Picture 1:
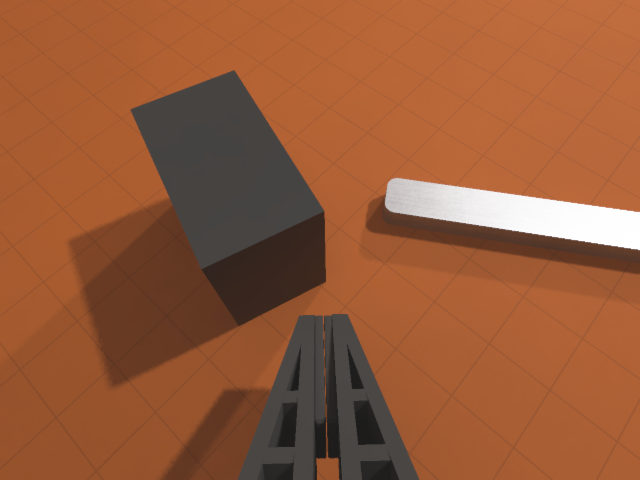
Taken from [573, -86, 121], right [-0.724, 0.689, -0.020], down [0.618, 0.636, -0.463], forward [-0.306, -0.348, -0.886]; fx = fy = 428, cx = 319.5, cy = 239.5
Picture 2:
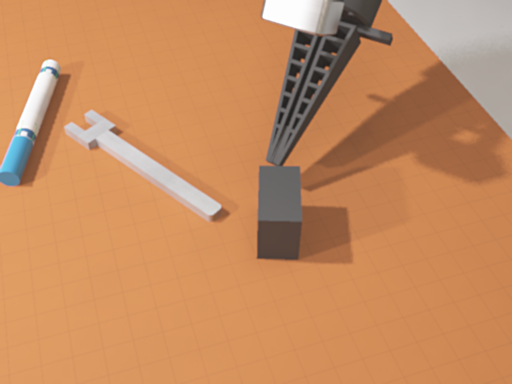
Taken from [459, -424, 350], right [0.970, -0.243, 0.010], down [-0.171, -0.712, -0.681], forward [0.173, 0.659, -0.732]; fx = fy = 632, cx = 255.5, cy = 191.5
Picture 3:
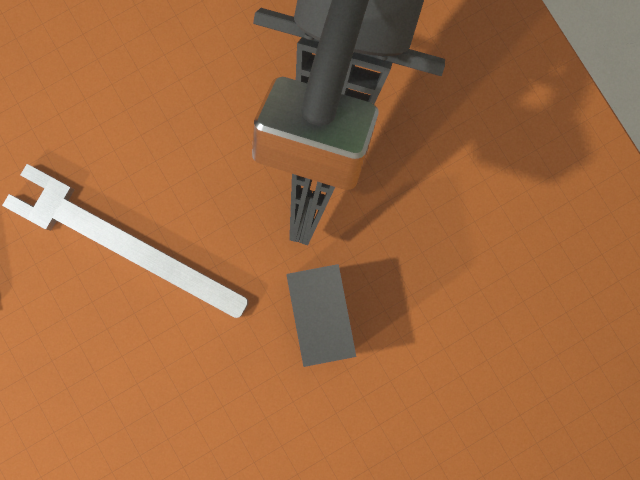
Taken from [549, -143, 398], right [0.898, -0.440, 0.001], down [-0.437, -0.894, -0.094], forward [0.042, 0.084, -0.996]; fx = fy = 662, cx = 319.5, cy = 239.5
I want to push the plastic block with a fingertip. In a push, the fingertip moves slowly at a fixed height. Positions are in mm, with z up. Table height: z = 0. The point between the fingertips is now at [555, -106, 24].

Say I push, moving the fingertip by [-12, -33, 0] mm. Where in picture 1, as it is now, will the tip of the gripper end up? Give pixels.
[270, 211]

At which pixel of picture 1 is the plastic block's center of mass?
[236, 203]

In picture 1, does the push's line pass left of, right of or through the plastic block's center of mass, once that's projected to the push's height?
Right of it

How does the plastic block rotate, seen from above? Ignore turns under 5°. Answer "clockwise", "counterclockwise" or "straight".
counterclockwise
